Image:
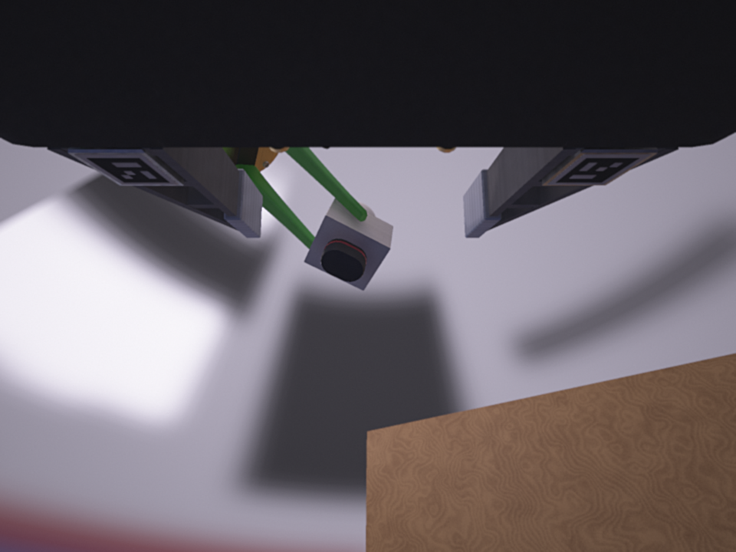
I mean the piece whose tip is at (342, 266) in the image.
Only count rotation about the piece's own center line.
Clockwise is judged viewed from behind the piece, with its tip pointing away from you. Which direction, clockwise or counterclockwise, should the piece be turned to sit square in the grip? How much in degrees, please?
Clockwise, 3°

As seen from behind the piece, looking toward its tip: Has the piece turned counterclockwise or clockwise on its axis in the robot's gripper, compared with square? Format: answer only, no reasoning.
Counterclockwise
